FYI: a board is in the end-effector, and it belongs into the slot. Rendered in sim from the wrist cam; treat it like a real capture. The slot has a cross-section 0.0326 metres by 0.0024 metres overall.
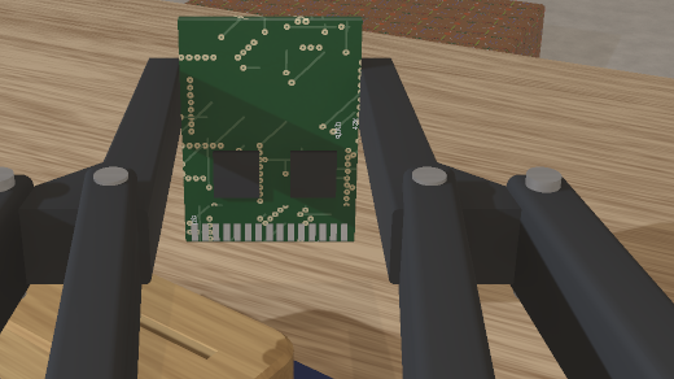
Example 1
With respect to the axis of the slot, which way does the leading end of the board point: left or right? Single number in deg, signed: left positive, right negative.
0

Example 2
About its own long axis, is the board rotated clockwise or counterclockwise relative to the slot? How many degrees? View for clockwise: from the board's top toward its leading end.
counterclockwise, 37 degrees

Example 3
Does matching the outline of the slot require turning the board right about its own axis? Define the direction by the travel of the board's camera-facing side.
no

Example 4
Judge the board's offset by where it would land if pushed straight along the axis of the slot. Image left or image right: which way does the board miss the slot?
Image right

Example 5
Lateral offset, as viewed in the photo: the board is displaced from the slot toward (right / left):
Right

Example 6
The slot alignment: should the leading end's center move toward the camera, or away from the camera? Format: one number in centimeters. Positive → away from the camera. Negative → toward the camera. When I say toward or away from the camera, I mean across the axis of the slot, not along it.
-2.33

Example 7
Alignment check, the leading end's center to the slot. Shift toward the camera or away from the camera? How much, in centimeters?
toward, 2.33 cm

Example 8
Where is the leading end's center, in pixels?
[270, 240]

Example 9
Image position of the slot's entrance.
[137, 318]

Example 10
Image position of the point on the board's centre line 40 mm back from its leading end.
[270, 39]

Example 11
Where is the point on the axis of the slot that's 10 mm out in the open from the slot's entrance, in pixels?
[134, 266]

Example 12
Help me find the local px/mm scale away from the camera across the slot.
3.5

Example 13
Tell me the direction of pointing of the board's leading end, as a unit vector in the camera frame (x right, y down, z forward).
[0.00, 0.92, 0.39]

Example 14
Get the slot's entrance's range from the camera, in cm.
17.6 cm

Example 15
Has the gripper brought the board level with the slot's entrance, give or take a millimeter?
yes

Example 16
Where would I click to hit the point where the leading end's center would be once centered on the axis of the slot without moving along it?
[137, 317]

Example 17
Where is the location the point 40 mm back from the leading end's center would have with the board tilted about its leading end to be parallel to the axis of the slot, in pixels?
[270, 39]

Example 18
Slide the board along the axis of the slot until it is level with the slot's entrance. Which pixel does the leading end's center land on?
[270, 240]
